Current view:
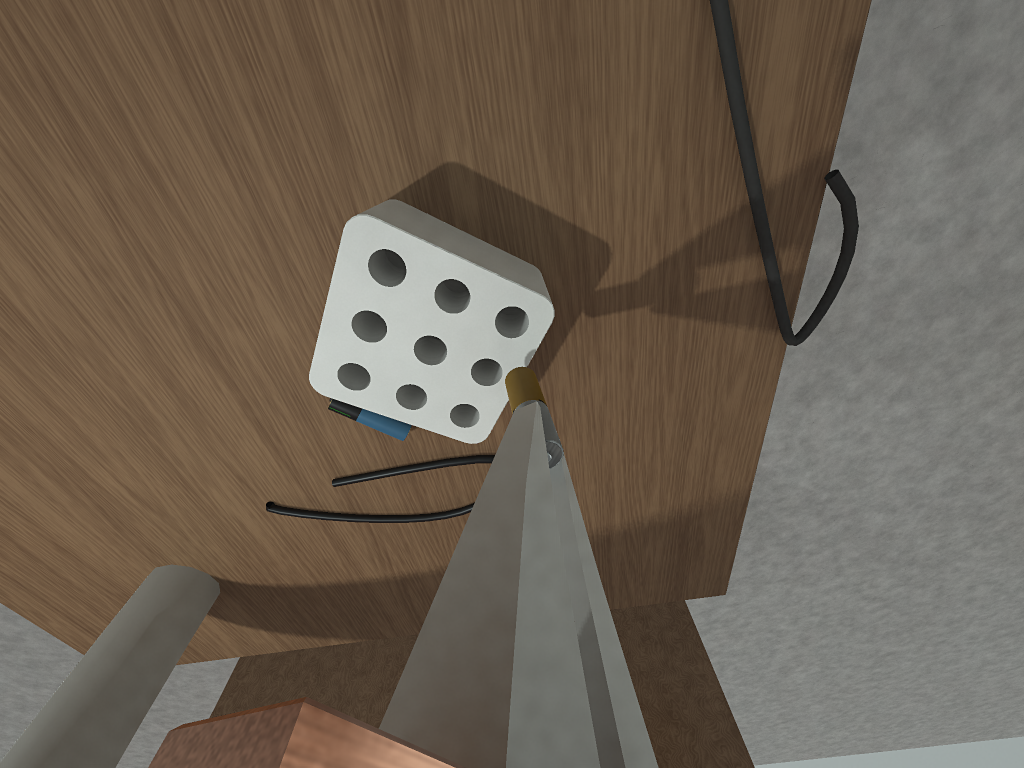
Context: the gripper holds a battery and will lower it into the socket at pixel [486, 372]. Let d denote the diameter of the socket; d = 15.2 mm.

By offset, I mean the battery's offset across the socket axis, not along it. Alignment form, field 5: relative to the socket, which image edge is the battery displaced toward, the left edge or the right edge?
Right edge
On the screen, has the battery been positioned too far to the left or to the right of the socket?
It has been positioned too far to the right.
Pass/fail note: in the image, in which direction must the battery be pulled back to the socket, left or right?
Left
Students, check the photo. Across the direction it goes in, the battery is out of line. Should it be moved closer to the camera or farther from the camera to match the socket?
Farther
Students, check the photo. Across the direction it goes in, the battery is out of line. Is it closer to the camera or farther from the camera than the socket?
Closer
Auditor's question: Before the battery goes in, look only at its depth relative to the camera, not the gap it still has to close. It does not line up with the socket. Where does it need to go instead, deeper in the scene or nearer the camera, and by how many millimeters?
Deeper in the scene, 2.4 mm
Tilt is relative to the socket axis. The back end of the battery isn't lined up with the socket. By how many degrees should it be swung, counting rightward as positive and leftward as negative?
-6°
